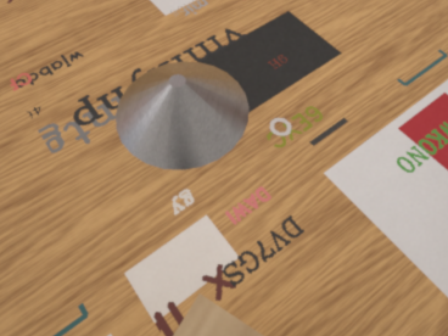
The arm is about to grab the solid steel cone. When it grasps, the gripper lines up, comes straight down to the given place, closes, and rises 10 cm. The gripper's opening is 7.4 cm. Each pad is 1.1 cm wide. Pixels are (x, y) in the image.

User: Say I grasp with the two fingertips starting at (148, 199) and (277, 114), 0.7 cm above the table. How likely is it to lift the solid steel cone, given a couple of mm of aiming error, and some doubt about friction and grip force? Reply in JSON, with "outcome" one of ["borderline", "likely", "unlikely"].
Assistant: {"outcome": "unlikely"}
